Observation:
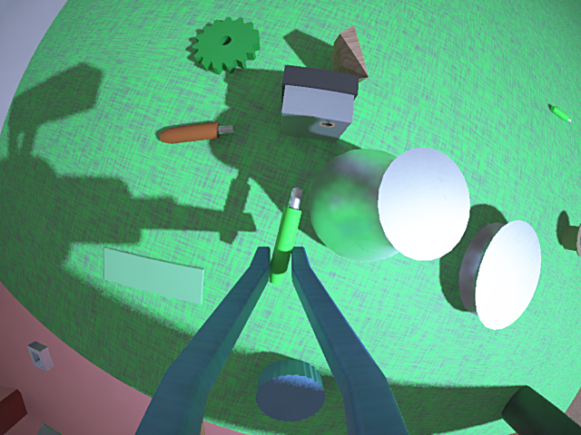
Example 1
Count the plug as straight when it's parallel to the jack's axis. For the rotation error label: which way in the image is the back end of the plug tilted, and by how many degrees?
Left, 7°

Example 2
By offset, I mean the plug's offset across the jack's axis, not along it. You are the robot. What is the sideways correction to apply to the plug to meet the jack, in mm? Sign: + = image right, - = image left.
+11.5 mm

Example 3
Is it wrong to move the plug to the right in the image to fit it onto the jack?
No

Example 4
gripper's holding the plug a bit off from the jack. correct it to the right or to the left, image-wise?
to the right
